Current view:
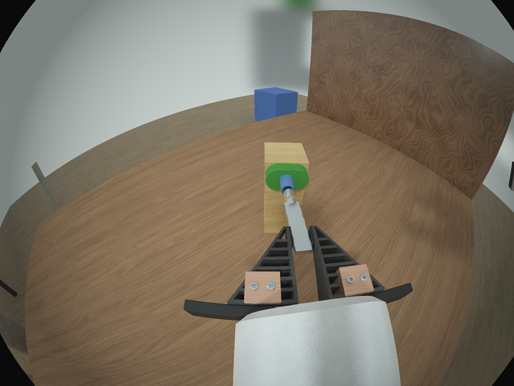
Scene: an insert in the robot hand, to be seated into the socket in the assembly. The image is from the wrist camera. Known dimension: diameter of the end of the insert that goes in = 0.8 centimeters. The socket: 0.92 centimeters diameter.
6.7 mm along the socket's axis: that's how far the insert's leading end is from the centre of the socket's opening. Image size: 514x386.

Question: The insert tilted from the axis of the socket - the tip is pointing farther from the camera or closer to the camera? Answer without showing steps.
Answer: Farther
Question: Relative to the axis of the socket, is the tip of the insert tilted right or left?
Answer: Left
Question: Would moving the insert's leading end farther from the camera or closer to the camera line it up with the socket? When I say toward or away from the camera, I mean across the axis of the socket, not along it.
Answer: Farther
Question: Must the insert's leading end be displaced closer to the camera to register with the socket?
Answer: No
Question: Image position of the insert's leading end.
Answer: (288, 192)
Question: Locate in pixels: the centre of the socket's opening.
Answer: (287, 190)
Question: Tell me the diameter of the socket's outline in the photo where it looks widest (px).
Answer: 11
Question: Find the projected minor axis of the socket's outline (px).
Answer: 8
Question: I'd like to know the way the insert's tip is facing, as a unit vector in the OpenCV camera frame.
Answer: [-0.07, -0.63, 0.78]
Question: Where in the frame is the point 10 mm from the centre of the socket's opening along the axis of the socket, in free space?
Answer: (288, 198)
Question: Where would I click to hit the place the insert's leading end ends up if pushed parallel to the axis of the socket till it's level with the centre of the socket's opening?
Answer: (287, 187)
